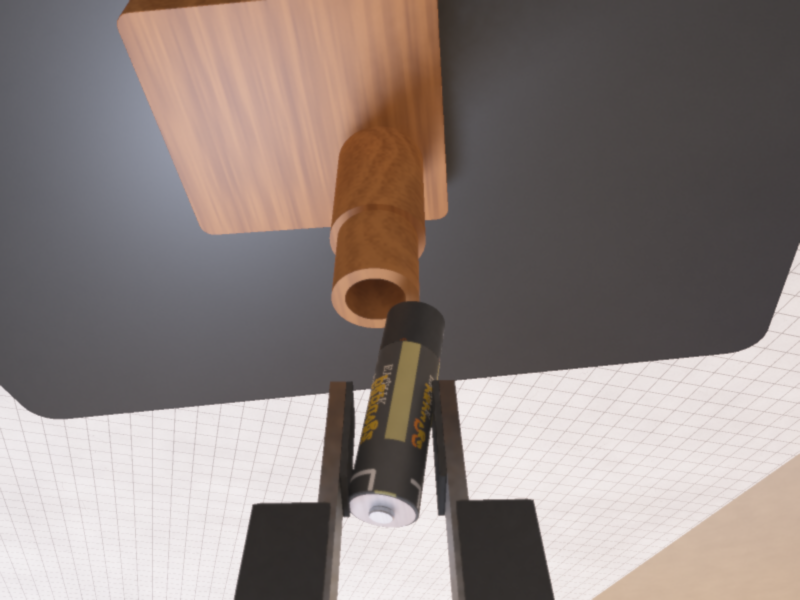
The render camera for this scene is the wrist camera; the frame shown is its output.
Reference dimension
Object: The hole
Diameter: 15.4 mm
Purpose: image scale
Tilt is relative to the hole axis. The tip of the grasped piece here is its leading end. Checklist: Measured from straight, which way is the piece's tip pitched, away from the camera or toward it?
The tip is pitched 1.7° away from the camera.
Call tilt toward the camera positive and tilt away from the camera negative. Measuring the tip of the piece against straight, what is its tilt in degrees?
-1.7°
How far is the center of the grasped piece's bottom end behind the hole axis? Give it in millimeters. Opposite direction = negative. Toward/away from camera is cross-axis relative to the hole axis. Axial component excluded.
0
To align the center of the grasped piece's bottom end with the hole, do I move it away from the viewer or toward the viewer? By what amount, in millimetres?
0 mm
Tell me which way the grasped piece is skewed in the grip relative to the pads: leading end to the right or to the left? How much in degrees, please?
right, 9.2°
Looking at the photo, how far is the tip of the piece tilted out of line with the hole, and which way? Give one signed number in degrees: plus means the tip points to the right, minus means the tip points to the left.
8.2°
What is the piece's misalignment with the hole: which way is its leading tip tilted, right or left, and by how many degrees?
Right, 8.2 degrees
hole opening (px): [375, 299]
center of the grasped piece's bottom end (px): [415, 320]
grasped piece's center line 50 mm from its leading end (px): [382, 511]
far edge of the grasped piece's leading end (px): [415, 339]
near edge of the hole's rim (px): [375, 278]
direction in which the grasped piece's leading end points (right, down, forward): [0.15, -0.71, 0.69]
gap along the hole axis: 7 mm
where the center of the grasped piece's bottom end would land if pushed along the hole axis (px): [415, 298]
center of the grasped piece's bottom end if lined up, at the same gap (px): [374, 321]
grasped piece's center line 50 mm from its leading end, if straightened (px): [419, 517]
